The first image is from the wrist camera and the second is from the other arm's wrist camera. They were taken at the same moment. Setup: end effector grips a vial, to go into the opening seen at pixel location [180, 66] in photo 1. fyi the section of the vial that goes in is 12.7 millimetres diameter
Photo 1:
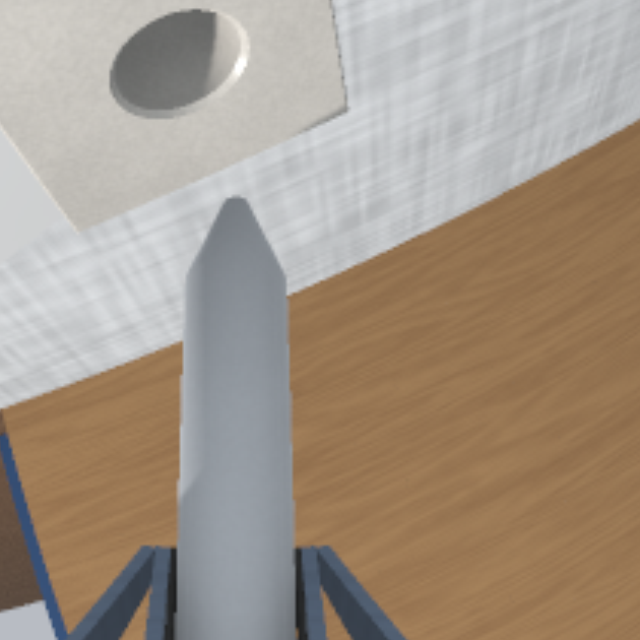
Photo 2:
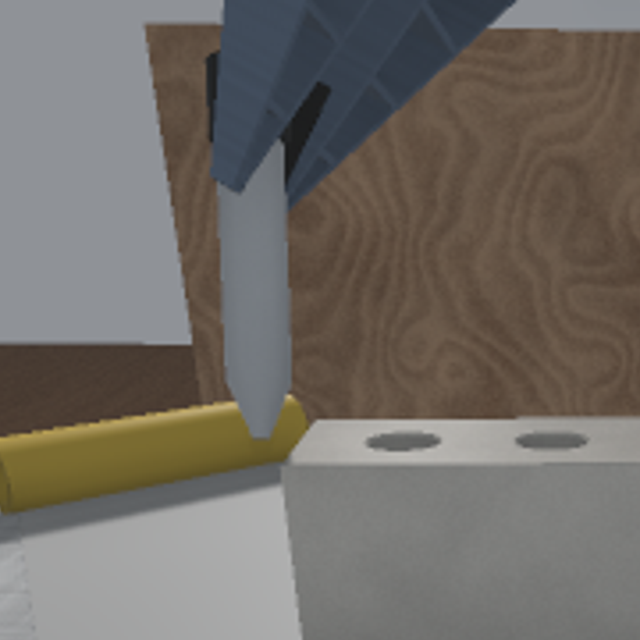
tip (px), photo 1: (235, 202)
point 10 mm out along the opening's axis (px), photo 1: (213, 134)
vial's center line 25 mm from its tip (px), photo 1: (235, 383)
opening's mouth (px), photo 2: (403, 441)
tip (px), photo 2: (261, 438)
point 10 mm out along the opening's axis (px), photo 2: (399, 390)
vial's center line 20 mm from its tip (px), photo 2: (257, 335)
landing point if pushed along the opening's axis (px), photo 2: (261, 442)
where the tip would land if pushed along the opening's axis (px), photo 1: (233, 198)

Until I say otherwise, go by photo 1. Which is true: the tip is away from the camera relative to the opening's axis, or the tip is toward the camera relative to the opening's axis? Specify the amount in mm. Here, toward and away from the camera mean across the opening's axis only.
27.9 mm away

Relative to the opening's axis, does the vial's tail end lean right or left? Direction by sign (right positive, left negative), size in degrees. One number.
-21.8

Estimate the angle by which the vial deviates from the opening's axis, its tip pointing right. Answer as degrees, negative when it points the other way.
21.8

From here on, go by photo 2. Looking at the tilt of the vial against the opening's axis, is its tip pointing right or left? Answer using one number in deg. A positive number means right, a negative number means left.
-4.1

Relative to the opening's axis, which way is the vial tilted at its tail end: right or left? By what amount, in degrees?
4.1° right

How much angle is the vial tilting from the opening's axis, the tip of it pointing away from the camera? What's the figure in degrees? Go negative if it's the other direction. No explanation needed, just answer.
-21.4
